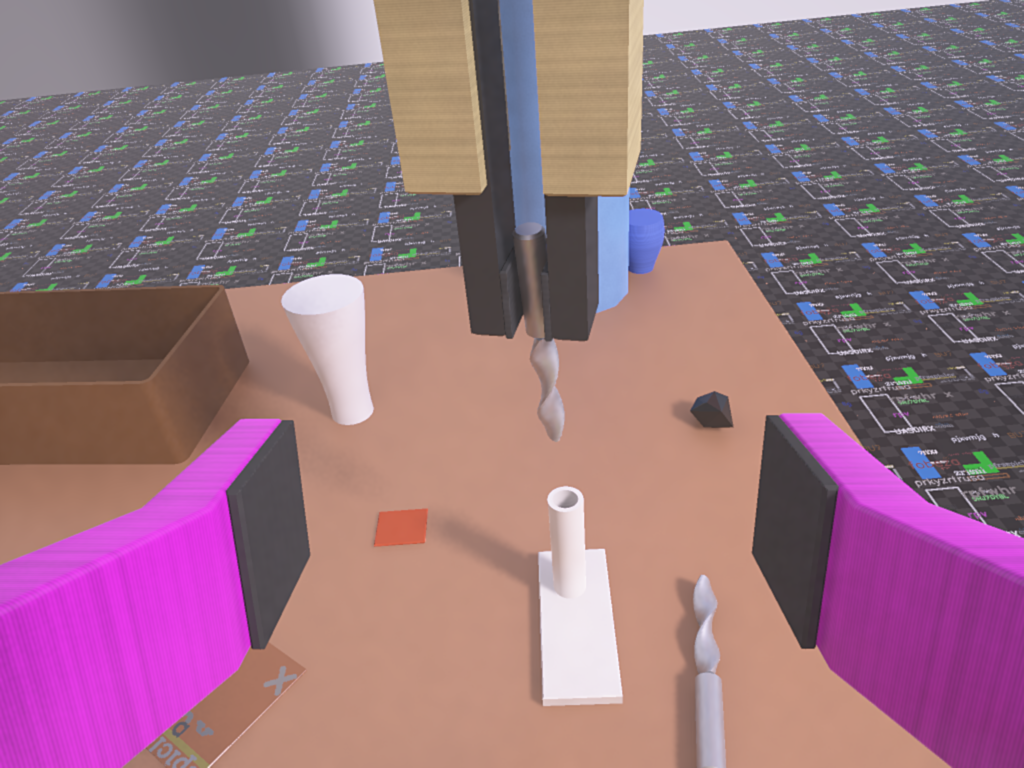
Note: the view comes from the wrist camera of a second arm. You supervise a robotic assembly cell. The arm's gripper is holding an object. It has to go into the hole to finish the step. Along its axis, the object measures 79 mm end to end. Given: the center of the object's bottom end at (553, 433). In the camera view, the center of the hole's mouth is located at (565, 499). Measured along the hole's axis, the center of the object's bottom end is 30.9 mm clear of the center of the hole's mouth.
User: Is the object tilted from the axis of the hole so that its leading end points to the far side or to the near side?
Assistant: far side
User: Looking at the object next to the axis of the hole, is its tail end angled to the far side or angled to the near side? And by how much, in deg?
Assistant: near side, 4 degrees
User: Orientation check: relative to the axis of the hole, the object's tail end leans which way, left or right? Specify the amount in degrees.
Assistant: left, 2 degrees
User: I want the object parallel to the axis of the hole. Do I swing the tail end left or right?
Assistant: right
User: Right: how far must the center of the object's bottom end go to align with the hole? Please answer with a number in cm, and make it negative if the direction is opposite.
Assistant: 0.3
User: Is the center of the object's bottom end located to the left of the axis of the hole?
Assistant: yes
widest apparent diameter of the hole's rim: 26 px
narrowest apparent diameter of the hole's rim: 18 px
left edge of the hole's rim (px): (552, 499)
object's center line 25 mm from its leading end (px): (546, 377)
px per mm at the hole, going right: 2.7
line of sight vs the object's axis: 47 degrees
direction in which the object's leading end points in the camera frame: [0.13, 0.76, 0.64]
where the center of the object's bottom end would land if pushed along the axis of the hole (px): (556, 497)
